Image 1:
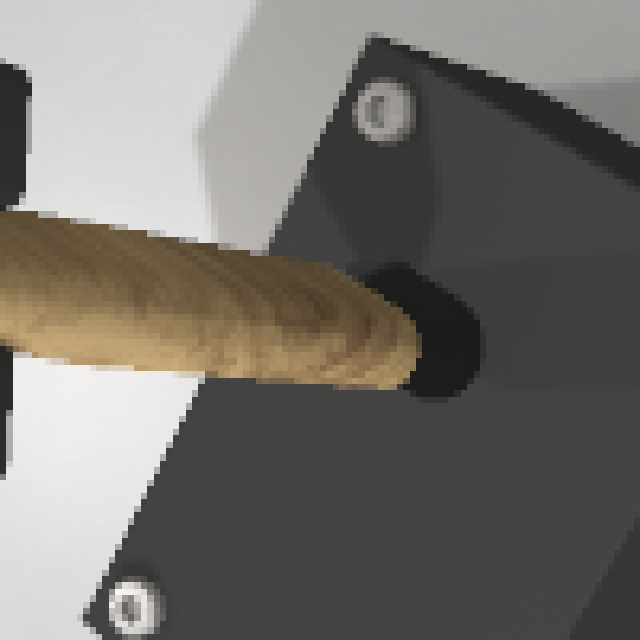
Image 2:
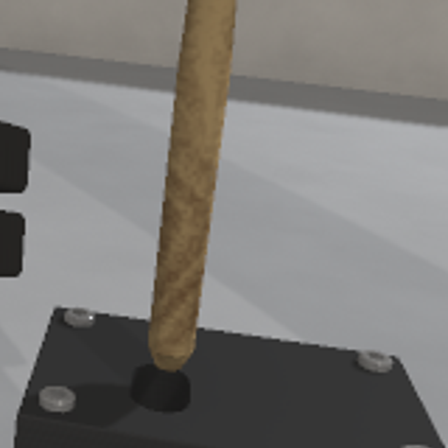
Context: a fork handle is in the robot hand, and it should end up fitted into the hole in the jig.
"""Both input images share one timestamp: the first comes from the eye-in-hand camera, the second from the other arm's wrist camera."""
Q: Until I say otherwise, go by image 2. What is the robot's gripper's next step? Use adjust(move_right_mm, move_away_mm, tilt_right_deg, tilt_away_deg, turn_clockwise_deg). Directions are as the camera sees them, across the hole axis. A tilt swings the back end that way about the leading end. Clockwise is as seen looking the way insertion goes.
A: adjust(-0.6, 0.2, 2, 1, 0)
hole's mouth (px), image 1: (404, 326)
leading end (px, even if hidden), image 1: (371, 329)
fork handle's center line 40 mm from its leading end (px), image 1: (116, 295)
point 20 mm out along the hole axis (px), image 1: (295, 321)
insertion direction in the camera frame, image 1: [0.66, -0.03, 0.75]
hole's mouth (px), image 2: (160, 387)
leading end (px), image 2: (168, 358)
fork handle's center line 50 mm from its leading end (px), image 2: (206, 47)
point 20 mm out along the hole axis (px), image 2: (178, 276)
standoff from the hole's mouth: 0.006 m
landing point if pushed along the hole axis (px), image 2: (163, 388)
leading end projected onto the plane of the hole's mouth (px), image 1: (400, 330)

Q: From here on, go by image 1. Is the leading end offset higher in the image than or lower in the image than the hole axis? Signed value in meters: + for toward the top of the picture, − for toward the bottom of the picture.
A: 0.000
